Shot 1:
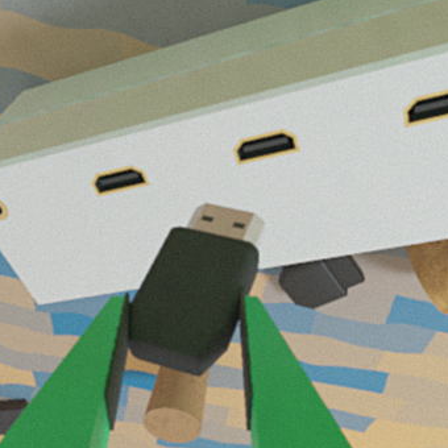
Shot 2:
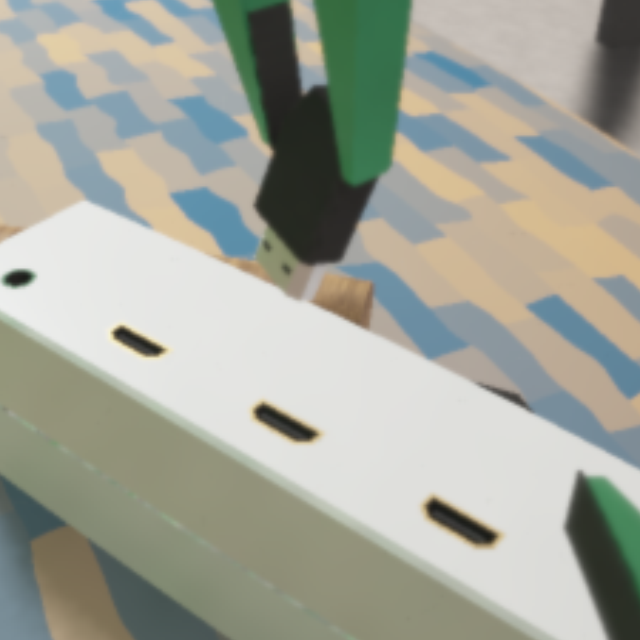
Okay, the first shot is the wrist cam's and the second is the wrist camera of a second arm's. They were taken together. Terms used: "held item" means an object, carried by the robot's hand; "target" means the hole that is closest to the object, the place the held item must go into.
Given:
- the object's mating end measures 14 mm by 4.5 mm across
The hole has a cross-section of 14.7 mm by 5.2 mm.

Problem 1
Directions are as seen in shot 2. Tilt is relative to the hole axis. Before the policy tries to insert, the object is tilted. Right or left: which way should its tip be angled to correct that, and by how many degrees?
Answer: Right, 16 degrees

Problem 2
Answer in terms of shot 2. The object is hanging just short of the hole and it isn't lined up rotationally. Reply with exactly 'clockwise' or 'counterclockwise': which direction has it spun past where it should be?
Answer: clockwise

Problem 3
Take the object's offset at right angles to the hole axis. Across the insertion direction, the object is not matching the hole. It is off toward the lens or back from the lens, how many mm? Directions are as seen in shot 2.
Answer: Toward the lens, 6.7 mm.

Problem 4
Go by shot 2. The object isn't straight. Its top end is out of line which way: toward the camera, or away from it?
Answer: toward

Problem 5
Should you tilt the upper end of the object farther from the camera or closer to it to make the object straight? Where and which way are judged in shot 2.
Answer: farther

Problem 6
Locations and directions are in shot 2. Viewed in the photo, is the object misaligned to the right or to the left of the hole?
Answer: Left
